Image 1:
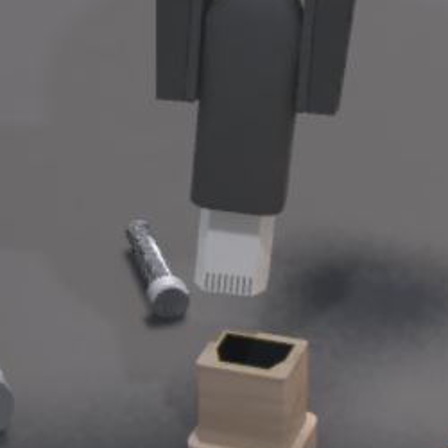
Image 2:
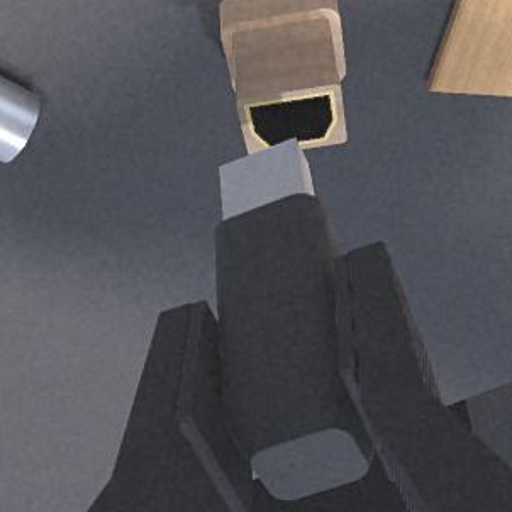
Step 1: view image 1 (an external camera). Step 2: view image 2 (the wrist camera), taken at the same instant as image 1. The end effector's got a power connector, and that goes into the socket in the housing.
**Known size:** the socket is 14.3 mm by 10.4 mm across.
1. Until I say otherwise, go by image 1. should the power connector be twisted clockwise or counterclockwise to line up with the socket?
clockwise
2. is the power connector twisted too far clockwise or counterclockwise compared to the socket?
counterclockwise
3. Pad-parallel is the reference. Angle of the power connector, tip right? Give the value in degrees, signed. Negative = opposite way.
-2
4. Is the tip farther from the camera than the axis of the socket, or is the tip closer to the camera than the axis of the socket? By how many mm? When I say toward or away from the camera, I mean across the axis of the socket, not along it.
farther, 4 mm
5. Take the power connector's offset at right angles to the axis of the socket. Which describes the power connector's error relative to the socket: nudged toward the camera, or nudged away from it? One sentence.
It's nudged away from the camera.
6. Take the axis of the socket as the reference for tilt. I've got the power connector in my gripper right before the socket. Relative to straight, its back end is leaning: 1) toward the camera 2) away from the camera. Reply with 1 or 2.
2
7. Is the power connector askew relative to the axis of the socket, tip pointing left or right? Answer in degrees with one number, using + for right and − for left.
-6
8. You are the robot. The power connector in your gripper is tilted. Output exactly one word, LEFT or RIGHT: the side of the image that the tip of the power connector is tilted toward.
LEFT
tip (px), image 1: [230, 285]
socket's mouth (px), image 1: [252, 352]
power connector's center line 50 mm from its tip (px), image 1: [255, 34]
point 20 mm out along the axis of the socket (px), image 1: [251, 263]
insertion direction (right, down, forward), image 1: [-0.06, 0.88, 0.47]
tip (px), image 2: [268, 172]
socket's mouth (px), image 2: [292, 121]
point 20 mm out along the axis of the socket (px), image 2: [302, 206]
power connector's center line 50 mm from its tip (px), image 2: [301, 405]
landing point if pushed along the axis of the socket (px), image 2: [263, 118]
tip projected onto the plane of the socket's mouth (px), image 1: [231, 342]
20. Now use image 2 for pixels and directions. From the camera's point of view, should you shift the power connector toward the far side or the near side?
The far side
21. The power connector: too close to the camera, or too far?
Too close
